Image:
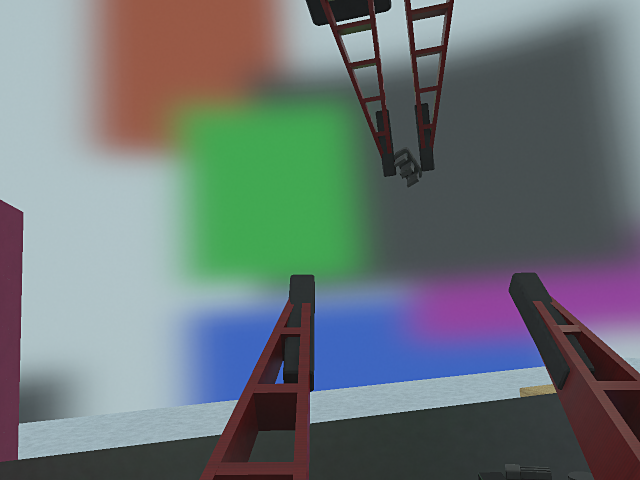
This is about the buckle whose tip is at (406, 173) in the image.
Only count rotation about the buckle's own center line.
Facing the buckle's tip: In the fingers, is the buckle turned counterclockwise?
Yes
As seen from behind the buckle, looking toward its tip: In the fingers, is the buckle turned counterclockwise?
No
